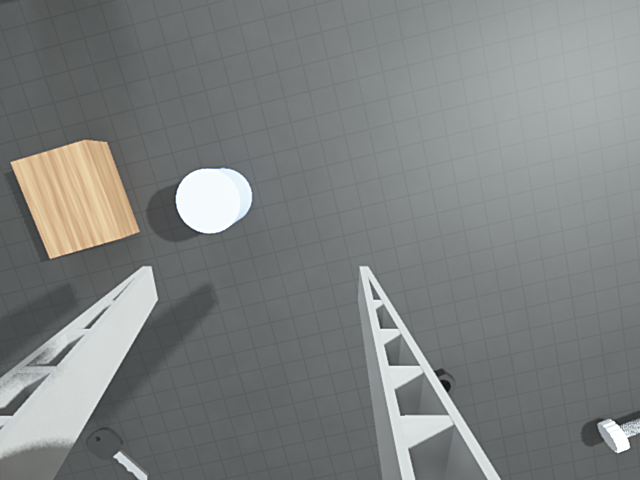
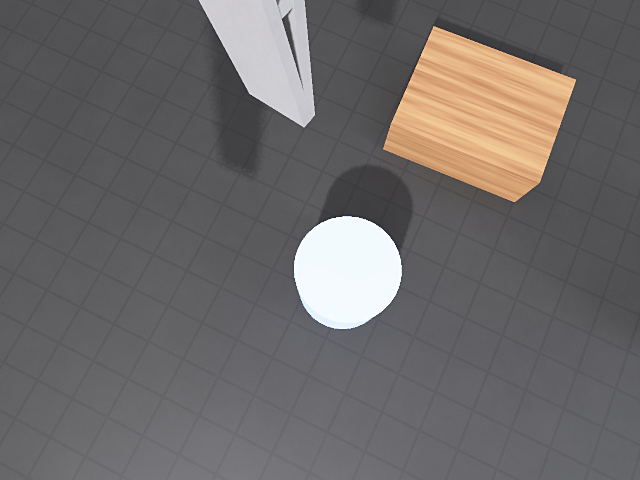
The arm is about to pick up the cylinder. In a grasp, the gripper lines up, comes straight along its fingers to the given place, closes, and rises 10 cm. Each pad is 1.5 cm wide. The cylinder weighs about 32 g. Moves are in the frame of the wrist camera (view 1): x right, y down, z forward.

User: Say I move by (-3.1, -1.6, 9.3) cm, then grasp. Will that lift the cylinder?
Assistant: No

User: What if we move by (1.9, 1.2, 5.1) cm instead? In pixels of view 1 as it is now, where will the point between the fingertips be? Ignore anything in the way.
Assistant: (309, 296)

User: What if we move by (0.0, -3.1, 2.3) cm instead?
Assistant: (264, 208)
